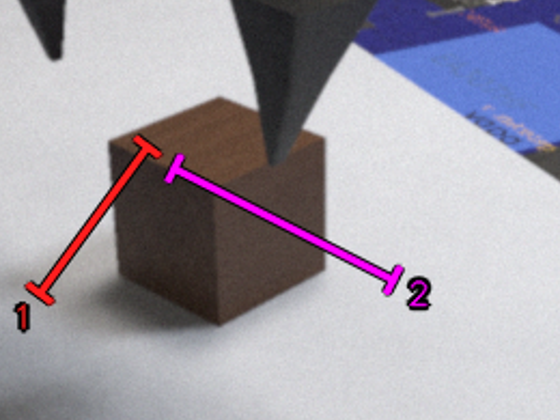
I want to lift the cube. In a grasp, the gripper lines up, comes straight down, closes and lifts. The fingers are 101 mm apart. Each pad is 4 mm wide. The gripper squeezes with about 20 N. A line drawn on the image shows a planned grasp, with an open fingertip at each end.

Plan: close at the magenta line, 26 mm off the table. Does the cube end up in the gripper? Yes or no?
Yes
